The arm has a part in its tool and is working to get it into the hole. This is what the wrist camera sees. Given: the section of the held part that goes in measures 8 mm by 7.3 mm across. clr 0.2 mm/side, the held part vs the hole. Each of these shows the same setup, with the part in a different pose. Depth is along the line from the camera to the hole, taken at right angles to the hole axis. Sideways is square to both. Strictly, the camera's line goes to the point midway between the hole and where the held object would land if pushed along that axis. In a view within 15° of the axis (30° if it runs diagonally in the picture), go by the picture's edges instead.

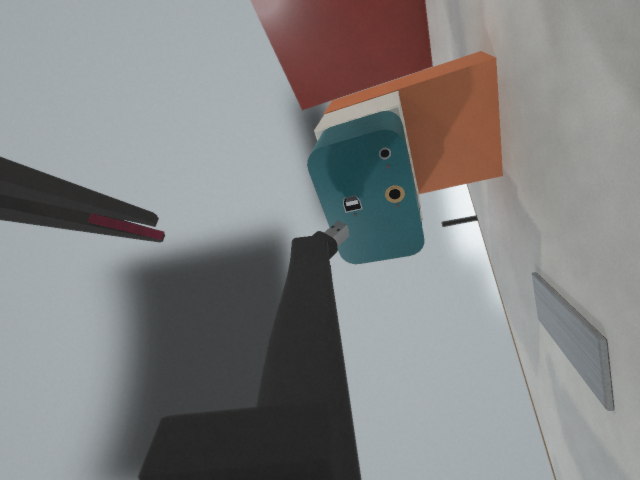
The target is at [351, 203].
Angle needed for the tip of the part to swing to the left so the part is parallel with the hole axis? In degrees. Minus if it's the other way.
30

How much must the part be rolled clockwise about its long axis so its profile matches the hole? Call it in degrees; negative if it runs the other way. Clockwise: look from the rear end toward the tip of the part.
-20

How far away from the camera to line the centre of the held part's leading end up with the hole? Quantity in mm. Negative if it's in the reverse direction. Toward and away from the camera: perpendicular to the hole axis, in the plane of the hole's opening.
-6.1

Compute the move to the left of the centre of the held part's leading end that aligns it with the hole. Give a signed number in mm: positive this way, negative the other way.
-1.9

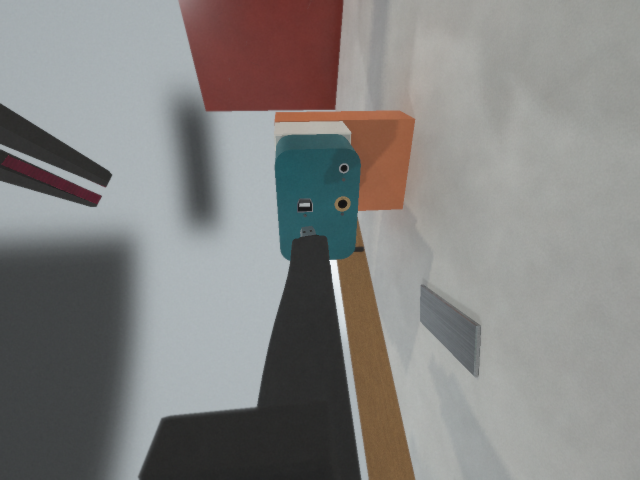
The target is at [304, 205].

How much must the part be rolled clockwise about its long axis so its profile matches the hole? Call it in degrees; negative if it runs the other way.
7

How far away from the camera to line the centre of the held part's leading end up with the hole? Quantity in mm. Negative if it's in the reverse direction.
-3.4

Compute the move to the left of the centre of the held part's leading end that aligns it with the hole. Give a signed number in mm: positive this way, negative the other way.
-0.4

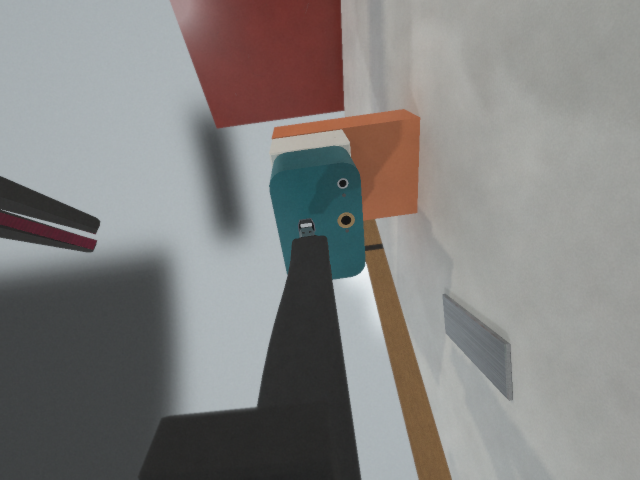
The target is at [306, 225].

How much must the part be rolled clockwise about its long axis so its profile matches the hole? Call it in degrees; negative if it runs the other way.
-1

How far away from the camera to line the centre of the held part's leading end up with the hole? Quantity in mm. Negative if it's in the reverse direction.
1.4

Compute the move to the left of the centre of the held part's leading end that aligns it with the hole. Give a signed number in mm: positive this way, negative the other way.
-0.1

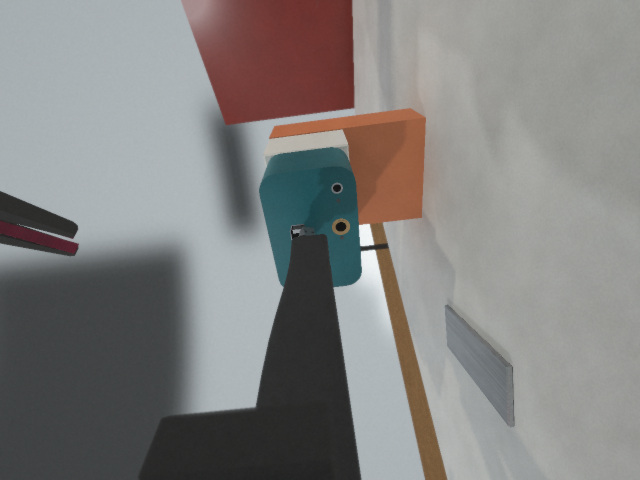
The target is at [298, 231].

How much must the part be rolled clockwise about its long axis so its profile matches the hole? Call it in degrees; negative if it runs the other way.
-20

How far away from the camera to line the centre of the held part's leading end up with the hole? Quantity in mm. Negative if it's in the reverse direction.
0.5

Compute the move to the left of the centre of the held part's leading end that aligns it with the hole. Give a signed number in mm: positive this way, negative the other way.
4.4

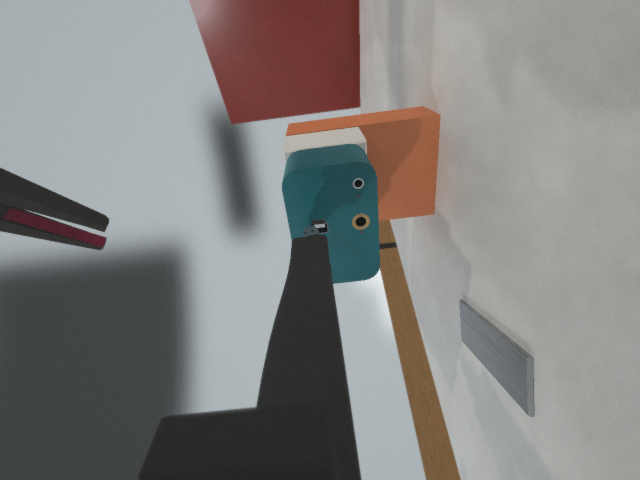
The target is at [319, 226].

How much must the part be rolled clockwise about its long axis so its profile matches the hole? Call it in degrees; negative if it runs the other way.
10

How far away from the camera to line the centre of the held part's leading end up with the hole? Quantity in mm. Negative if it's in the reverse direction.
-0.5

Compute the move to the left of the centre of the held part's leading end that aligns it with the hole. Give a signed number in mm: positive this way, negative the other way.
-4.5

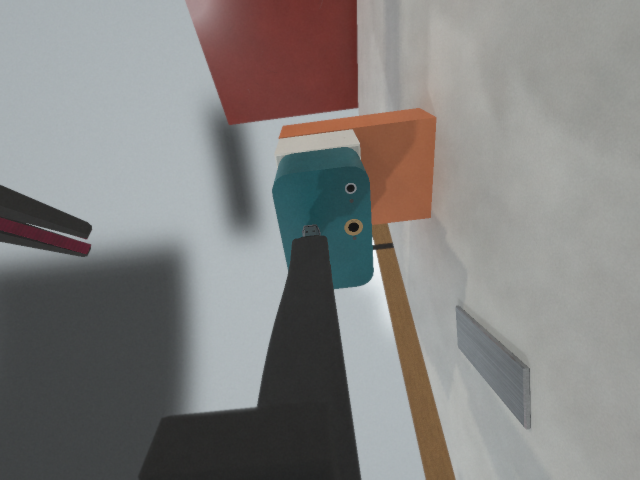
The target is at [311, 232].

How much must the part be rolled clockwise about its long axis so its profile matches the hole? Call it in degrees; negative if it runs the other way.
0

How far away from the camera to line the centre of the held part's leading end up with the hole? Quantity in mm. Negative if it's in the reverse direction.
0.0

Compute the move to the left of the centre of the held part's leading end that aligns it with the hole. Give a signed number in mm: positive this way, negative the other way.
0.0

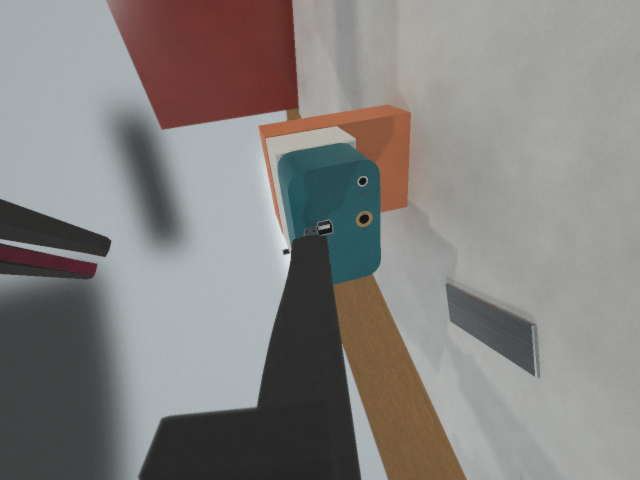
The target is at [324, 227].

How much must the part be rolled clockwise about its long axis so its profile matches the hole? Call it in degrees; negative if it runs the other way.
1

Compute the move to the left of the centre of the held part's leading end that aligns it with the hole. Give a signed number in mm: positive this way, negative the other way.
-7.4

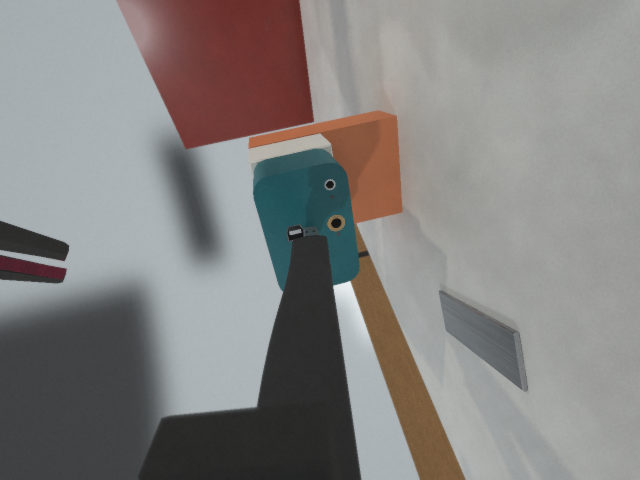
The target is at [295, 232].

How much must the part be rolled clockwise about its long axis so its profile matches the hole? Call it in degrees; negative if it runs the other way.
-3

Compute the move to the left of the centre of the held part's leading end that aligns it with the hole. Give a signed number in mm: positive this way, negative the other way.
8.1
